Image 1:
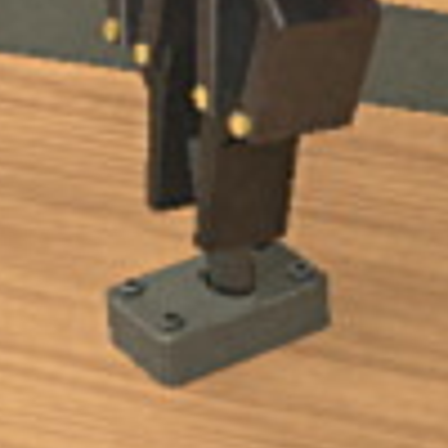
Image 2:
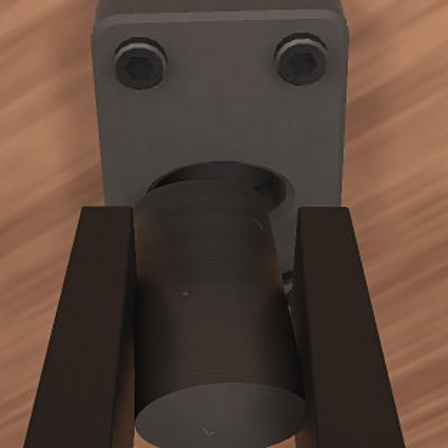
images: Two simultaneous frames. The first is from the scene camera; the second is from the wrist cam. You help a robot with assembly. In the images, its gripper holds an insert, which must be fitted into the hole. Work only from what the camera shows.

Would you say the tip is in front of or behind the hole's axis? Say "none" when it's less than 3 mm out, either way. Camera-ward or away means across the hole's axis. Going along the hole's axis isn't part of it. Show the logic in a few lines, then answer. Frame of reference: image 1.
Image 1: tip at (232, 275), hole at (226, 279)
Image 2: tip at (199, 210), hole at (220, 198)
Let g be the gap along the axis, d the offset away from image 1's camera, and s the offset to the right in image 1
s ≈ 1.3 mm
In image 1 it looks 0.9 mm out along the axis: 0.86 g + 0.51 d = 0.9
In image 2 it looks -2.5 mm across the axis (right is positive): 0.86 d - 0.51 s = -2.5
Solving: g = 2.3 mm, d = -2.1 mm
Final answer: none

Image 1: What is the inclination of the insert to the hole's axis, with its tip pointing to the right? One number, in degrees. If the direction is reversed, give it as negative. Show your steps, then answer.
Tip at (232, 275)
10 mm back along its center line: (226, 237)
If it were straight, that would be at (229, 237)
The difference has a component of 3.2 px to the left
At about 4.41 px/mm, that's 3.2 / 4.41 = 0.7 mm
Its rear end leans asin(0.7 / 10) = 4° that way, so its tip points to the right
Final answer: +4
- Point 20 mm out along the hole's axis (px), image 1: (221, 203)
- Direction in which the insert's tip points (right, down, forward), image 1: [0.11, 0.90, 0.42]
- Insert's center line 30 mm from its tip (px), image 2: (220, 396)
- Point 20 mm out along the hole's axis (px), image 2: (225, 315)
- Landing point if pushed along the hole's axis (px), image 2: (199, 199)
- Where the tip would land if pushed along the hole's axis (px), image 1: (232, 284)
